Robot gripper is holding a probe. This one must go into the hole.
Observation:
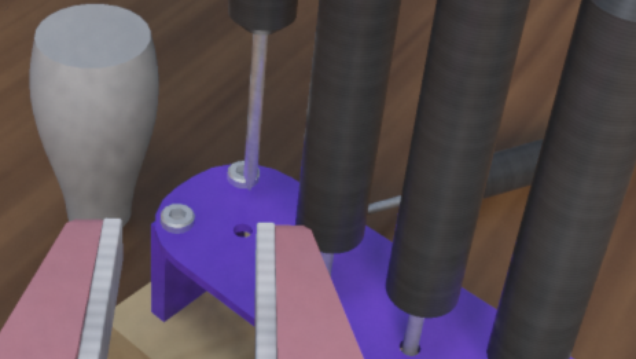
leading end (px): (249, 190)
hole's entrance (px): (242, 230)
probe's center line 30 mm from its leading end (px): (261, 22)
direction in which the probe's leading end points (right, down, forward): [-0.06, 0.81, 0.58]
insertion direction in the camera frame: [-0.05, 0.81, 0.59]
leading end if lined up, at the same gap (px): (243, 221)
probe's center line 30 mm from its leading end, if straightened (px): (261, 24)
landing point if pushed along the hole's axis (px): (248, 198)
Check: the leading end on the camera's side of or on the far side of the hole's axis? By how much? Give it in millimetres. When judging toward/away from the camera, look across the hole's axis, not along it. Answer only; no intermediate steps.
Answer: far side, 7.0 mm
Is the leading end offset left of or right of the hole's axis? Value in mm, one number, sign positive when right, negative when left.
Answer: +0.5
